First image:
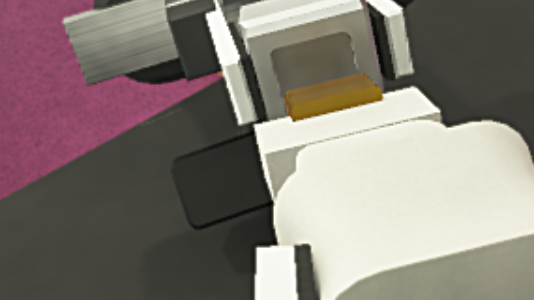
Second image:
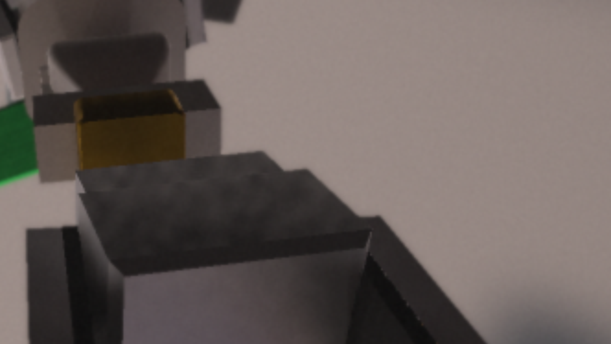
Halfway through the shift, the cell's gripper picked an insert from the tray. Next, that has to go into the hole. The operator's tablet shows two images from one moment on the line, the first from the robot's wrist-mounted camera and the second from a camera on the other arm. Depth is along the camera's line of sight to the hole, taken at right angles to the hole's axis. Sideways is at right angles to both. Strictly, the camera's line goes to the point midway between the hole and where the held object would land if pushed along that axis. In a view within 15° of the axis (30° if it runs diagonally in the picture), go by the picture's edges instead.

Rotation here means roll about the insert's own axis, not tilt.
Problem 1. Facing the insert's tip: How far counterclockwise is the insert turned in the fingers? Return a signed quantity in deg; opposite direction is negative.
-8
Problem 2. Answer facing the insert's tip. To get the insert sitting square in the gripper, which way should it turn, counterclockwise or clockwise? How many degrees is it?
8° counterclockwise
